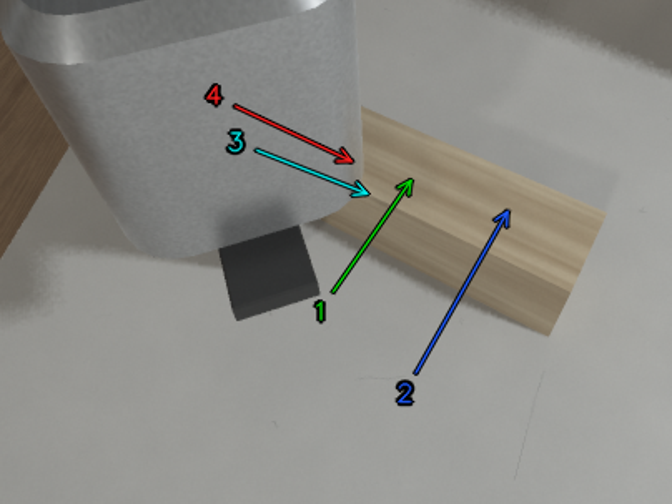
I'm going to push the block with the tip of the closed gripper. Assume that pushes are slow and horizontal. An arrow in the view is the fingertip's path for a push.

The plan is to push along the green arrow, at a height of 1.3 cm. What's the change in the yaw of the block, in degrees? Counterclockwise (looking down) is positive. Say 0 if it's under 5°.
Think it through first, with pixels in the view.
The push goes from [333, 291] to [410, 180].
In the view, it goes mostly up.
The center of mass is at [445, 213]. Projected to the push's height, it's at [444, 219].
The push's line passes left of the center of mass.
Pushing up, left of the center of mass, turns it clockwise.
Answer: -34
